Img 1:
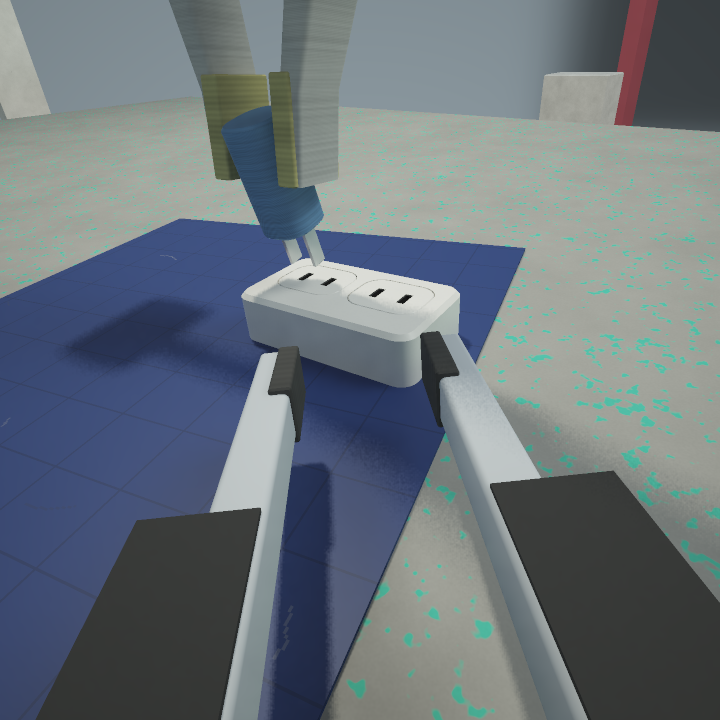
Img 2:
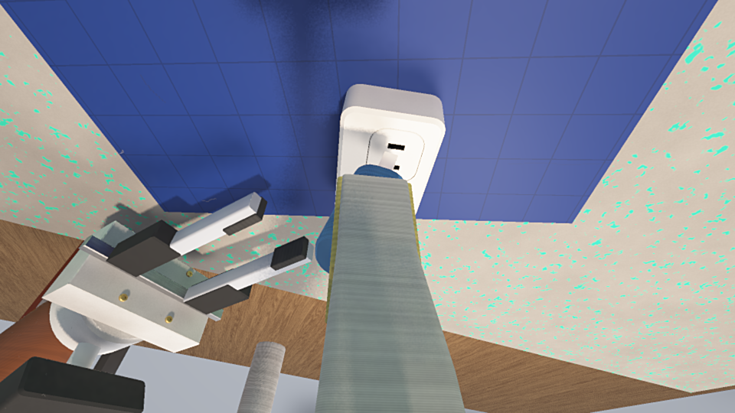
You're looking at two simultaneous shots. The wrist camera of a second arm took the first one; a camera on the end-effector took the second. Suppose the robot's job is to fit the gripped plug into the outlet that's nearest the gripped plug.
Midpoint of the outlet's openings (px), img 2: (393, 157)
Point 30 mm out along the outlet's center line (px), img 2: (391, 202)
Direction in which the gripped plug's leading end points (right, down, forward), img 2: [0.29, -0.64, 0.71]
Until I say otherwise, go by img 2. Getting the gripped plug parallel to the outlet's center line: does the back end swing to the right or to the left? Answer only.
Right
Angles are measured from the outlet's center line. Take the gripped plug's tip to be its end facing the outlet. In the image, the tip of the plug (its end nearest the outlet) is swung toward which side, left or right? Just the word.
right
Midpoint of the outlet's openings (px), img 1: (317, 279)
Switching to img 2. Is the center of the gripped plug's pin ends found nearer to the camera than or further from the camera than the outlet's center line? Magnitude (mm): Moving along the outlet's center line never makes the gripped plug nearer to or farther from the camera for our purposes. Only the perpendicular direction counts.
2 mm nearer
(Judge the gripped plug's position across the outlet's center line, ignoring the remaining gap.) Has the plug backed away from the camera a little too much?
No
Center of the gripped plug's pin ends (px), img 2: (388, 165)
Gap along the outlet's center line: 9 mm
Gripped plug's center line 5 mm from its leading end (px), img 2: (386, 171)
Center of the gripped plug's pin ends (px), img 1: (308, 261)
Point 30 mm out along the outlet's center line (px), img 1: (309, 209)
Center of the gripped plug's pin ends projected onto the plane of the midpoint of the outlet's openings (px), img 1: (310, 280)
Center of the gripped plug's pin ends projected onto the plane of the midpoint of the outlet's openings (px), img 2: (389, 153)
